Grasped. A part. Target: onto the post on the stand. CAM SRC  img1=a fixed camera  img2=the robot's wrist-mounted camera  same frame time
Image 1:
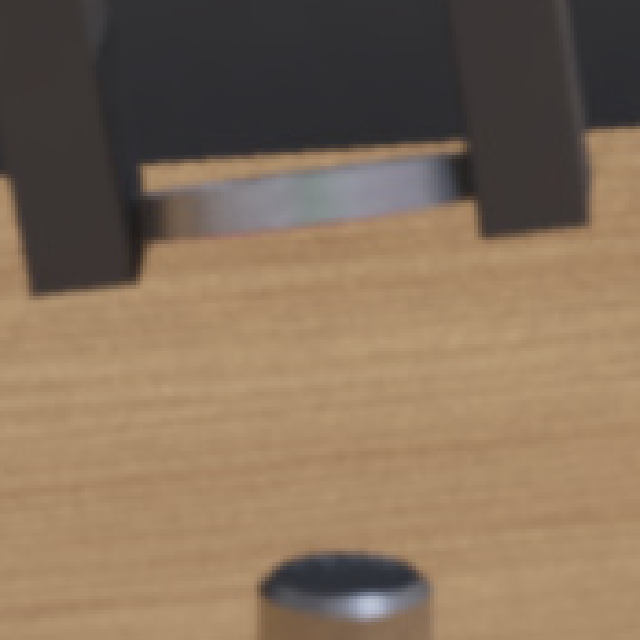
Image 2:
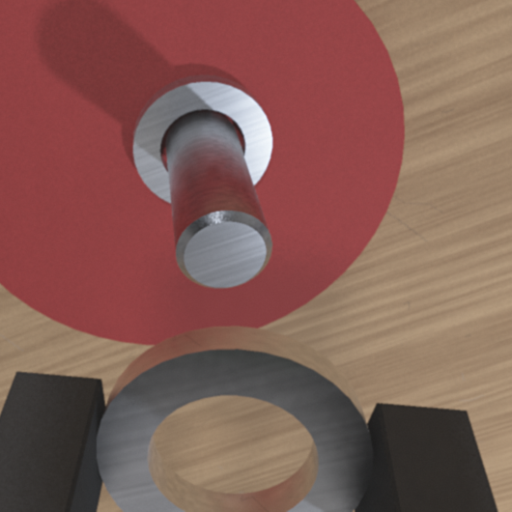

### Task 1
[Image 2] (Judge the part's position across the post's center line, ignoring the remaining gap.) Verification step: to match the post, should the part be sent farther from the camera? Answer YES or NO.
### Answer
NO
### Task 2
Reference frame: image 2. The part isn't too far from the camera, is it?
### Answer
Yes, it is.
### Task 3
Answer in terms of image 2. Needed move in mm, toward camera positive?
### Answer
0.8 mm
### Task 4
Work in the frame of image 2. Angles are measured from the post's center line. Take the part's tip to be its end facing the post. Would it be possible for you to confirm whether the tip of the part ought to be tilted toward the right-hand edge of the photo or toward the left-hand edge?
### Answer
It ought to be tilted toward the left-hand edge.
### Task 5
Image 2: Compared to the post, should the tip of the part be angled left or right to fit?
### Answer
Left.
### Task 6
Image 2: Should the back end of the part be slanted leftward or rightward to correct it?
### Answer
It should be slanted rightward.
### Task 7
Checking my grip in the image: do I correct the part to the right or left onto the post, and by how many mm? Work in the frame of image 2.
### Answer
Right, 4.5 mm
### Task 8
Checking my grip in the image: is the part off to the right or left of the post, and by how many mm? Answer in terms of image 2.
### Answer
Left, 4.5 mm
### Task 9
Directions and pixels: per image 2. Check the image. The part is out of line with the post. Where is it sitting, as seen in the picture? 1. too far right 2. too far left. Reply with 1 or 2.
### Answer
2
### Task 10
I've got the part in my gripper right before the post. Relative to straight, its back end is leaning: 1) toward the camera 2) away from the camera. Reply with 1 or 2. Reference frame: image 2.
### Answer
1
